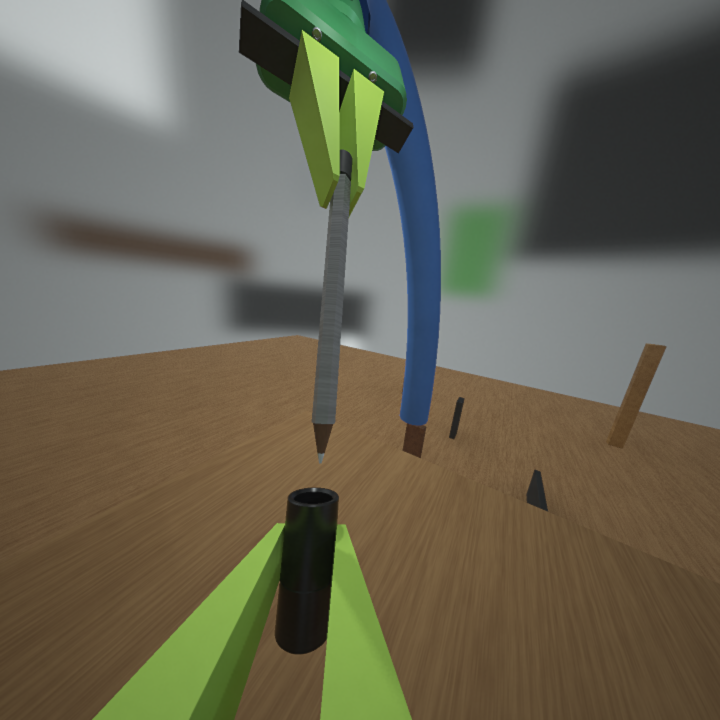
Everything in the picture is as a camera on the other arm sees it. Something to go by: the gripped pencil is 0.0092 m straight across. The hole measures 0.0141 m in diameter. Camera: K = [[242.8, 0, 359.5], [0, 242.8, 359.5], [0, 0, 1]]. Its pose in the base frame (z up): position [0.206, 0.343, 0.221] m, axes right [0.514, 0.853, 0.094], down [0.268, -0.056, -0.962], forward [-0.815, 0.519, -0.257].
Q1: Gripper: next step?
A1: It's lined up and straight, so guide it straight in.
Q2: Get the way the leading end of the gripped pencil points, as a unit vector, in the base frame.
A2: [0.39, -0.19, -0.90]
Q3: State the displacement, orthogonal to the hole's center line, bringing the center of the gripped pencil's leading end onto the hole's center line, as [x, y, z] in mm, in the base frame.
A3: [-1.2, -1.1, -0.3]
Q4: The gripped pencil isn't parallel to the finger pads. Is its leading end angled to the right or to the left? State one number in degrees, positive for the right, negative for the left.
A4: -1
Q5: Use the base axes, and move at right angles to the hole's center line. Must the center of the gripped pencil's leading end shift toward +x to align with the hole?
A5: no
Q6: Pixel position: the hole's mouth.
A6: [313, 495]
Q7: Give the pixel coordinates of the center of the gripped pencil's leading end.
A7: [320, 463]
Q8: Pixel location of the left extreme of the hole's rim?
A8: [294, 495]
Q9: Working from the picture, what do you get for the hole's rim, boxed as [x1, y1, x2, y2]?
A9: [294, 488, 333, 502]
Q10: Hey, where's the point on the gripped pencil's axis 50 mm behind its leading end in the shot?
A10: [329, 335]
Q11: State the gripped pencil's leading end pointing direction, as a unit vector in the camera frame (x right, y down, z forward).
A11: [-0.05, 0.98, -0.19]
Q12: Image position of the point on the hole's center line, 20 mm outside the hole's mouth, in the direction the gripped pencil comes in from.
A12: [318, 438]
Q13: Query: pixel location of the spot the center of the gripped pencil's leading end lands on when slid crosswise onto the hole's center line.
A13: [316, 462]
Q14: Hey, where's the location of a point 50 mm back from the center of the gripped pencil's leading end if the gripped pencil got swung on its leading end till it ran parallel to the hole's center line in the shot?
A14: [329, 335]
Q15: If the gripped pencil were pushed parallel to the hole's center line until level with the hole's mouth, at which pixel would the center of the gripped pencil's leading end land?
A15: [317, 496]
